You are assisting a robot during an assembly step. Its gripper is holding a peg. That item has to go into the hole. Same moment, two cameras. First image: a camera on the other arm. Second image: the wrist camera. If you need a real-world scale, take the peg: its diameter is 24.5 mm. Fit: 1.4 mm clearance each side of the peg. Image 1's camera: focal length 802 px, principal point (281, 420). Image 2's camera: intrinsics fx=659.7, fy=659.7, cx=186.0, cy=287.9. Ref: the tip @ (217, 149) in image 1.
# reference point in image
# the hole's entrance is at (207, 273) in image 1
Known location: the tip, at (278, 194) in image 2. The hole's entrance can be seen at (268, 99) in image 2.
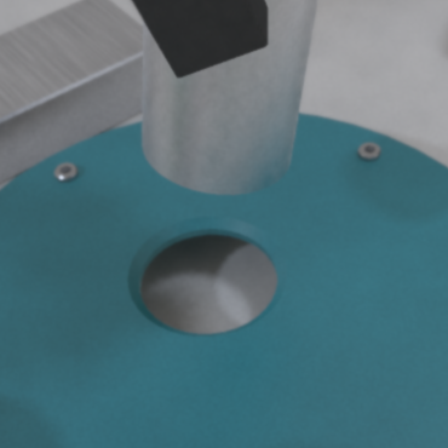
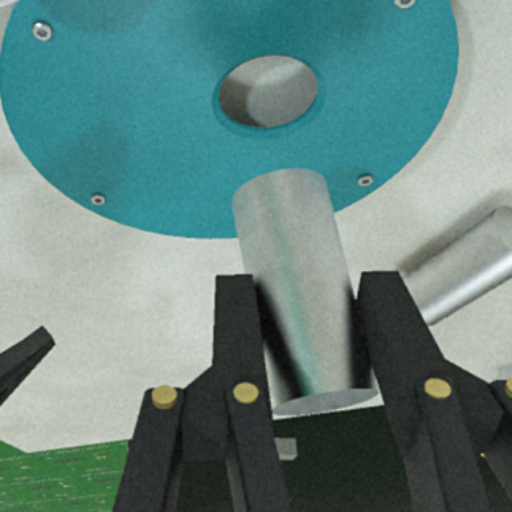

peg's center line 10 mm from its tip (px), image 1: (222, 92)
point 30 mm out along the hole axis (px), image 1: (191, 149)
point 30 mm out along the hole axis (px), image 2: (278, 186)
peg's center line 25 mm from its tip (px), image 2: (298, 284)
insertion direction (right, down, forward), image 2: [-0.02, -0.86, 0.50]
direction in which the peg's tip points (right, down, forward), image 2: [-0.14, -0.92, 0.37]
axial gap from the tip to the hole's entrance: 29.5 mm
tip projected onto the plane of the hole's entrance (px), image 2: (269, 111)
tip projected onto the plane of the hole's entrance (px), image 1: (228, 271)

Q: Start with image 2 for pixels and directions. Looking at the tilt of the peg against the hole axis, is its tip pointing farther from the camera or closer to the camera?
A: closer

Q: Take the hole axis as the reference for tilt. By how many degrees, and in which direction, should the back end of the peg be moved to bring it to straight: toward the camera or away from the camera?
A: 10°, toward the camera

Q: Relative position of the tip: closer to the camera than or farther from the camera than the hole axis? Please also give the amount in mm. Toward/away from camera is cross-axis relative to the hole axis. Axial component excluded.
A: 4.1 mm farther

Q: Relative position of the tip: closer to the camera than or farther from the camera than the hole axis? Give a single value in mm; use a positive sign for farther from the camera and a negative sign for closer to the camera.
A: 4.1

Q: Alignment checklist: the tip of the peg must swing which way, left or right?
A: right

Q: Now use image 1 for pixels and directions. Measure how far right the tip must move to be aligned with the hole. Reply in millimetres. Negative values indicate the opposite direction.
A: -4.1

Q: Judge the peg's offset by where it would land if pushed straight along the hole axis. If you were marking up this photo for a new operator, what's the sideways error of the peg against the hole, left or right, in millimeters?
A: Right, 4.1 mm
